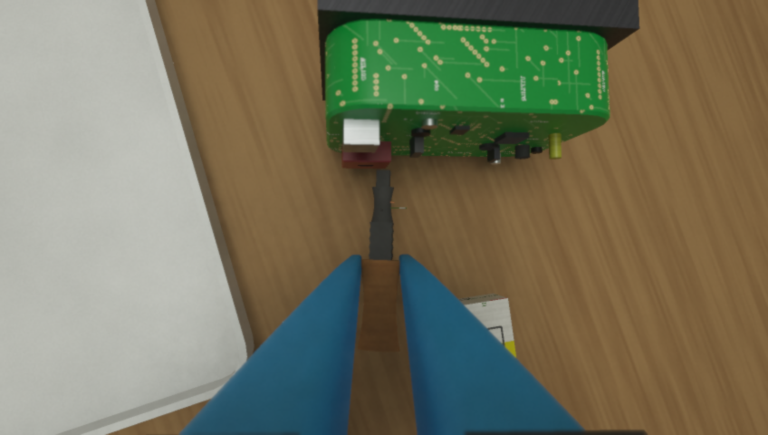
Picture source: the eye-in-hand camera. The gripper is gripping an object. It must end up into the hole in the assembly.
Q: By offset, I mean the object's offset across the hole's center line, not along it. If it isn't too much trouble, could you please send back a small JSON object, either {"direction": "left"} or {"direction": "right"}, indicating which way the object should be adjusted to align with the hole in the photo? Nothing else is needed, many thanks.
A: {"direction": "left"}
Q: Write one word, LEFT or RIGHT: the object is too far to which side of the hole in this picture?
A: RIGHT
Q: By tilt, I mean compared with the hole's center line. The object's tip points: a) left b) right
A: b
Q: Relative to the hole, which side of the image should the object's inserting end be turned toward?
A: Left
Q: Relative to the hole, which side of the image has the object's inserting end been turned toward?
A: Right
